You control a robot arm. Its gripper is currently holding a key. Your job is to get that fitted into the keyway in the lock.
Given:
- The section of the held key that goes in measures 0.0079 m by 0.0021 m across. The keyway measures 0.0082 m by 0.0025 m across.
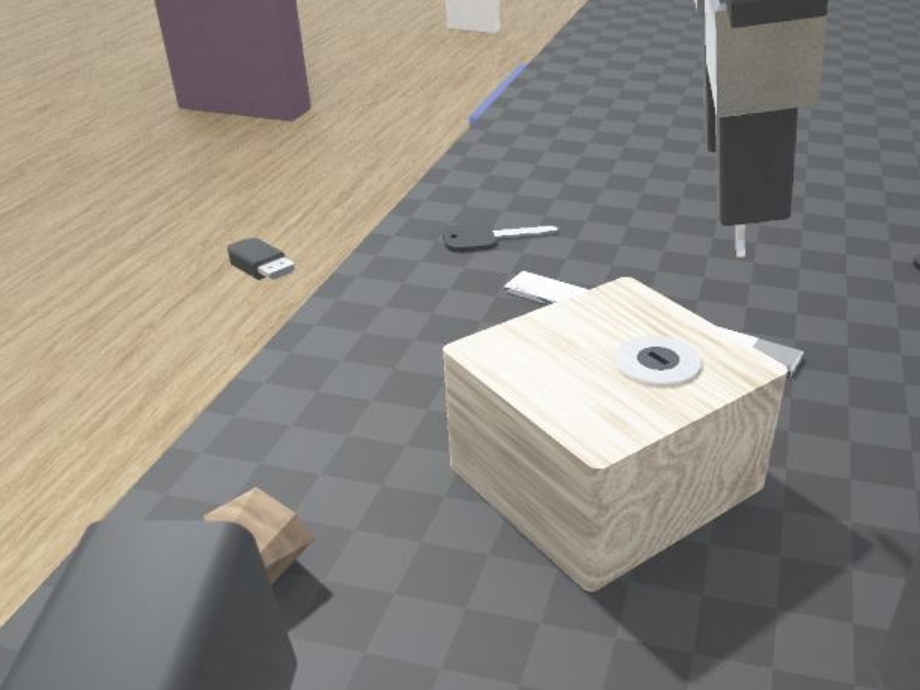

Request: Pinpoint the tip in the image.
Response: (739, 255)
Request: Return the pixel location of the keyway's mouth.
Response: (658, 358)
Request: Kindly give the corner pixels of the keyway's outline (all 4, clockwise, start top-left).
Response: (646, 353), (652, 351), (670, 362), (664, 365)
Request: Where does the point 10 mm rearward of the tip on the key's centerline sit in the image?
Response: (740, 231)
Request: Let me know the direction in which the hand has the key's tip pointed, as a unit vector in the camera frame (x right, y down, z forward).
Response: [0.13, 0.59, 0.80]
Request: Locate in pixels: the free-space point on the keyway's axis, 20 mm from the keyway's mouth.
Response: (663, 303)
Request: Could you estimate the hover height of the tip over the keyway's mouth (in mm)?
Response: 27 mm
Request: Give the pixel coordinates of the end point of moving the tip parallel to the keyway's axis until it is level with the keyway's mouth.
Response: (728, 328)
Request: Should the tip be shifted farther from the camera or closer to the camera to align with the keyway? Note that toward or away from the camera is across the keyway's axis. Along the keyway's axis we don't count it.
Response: closer
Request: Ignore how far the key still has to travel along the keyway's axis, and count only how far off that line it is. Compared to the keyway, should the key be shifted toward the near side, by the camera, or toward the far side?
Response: Toward the near side, 24 mm.
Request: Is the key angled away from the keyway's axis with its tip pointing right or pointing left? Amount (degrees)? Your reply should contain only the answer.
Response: right, 6.4°
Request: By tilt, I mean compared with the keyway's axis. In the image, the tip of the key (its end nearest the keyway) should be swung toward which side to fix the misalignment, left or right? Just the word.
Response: left
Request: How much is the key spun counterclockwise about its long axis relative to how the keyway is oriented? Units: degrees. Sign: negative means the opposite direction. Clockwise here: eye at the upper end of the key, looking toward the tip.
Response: -39.2
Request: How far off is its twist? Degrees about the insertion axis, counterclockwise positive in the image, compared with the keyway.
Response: -39.2
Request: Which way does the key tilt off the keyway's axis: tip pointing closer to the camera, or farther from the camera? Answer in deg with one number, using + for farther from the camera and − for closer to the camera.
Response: 18.2
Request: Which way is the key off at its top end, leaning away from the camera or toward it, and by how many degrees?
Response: Toward the camera, 18.2°
